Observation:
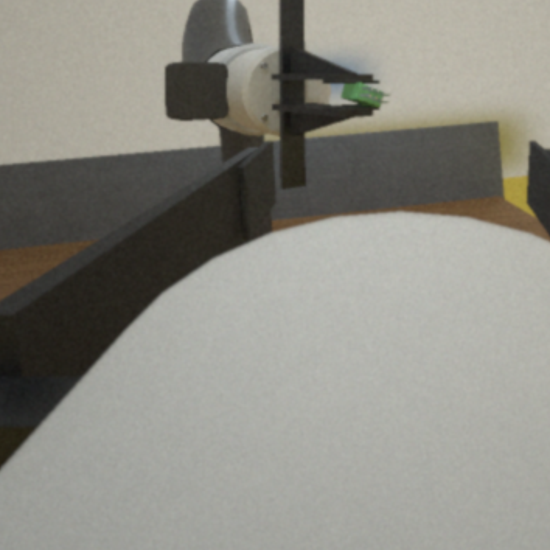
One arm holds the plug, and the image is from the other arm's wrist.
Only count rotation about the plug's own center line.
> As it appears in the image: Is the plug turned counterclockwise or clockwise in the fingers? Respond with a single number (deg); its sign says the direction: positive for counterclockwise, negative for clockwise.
-18.0
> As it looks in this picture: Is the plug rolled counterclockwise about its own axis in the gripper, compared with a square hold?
No
